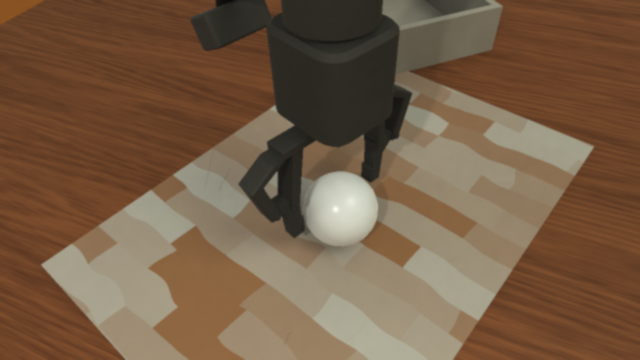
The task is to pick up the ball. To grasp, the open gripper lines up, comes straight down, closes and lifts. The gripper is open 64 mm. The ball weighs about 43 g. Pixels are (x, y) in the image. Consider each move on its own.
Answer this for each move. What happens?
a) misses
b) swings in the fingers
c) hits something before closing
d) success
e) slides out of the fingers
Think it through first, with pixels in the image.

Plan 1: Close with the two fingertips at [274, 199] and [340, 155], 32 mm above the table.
Way in: clear.
Between the pads: nothing. They close 4 mm to the side of it.
Answer: a

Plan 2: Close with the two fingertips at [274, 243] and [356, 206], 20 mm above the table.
Way in: a finger hits the ball at [359, 181].
Answer: c

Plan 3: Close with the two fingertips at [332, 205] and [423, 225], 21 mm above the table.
Way in: a finger hits the ball at [329, 181].
Answer: c

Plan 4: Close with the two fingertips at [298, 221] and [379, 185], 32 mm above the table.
Way in: clear.
The fingers overlap it by 20 mm from their tips.
Width at the pads: 48 mm
Once gripped, the pads press on it about 10° from head-on.
Weight: about 43 g
Center of mass: [340, 208], 1 mm horizontally from the middle of where it's gripped
The pads can hold that.
Answer: d

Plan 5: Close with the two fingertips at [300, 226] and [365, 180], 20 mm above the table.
Way in: clear.
The fingers overlap it by 31 mm from their tips.
Width at the pads: 49 mm
Once gripped, the pads press on it about 20° from head-on.
Weight: about 43 g
Center of mass: [340, 208], 11 mm horizontally from the middle of where it's gripped
The pads can hold that.
Answer: d
